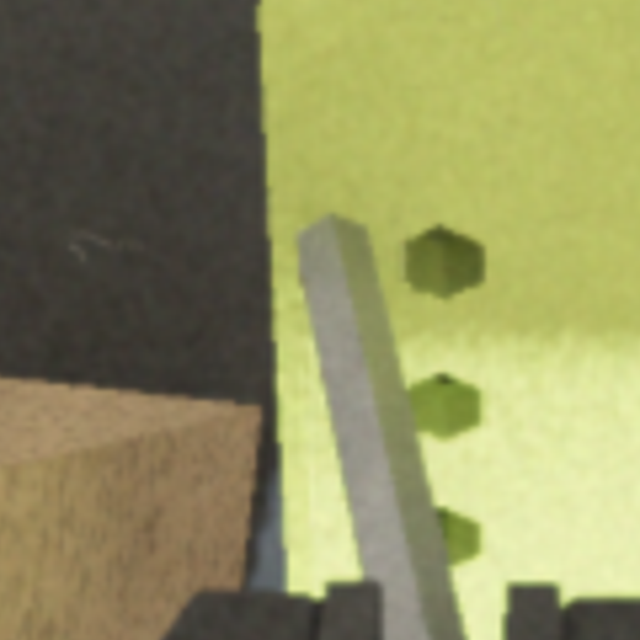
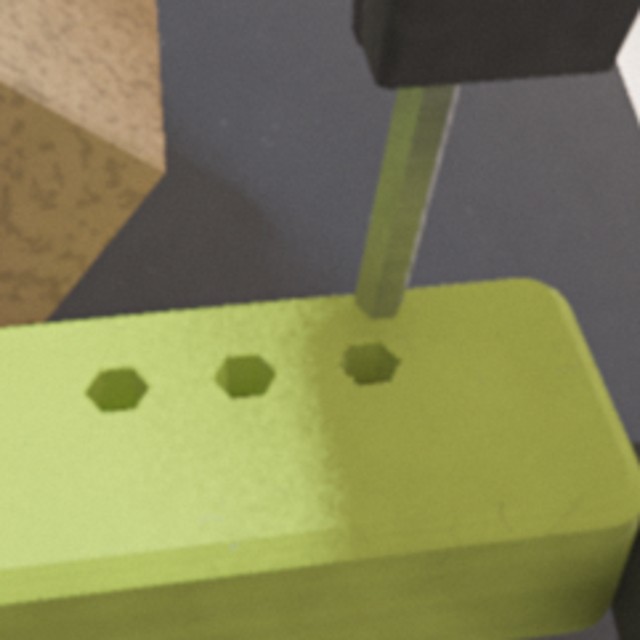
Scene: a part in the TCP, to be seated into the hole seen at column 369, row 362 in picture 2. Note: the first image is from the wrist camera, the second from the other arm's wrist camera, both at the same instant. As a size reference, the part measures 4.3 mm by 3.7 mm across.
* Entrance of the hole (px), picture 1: (442, 264)
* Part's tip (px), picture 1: (331, 243)
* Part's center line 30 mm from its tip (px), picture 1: (418, 630)
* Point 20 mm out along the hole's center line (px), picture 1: (427, 519)
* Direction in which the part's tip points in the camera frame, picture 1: [-0.20, -0.52, 0.83]
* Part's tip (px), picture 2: (378, 301)
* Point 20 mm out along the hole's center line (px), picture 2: (384, 167)
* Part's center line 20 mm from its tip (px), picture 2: (415, 143)
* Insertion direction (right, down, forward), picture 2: [-0.02, 0.74, 0.67]
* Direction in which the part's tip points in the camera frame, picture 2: [-0.09, 0.60, 0.79]
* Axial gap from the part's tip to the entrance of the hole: 0.8 mm
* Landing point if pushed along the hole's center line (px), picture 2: (377, 308)
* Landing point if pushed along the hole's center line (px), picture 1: (333, 234)
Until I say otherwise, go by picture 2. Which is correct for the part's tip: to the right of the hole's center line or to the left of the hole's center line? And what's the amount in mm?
Right, 0.3 mm
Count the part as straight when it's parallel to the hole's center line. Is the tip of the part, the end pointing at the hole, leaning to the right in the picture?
No
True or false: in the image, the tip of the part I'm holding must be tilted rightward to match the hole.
True
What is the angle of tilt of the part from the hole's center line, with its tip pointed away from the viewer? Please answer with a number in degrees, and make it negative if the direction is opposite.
+10
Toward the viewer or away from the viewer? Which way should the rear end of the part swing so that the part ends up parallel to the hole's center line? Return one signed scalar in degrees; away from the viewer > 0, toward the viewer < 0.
+10
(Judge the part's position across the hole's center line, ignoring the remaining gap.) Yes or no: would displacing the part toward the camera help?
Yes
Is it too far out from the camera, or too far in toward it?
Too far out from the camera, 6.1 mm.
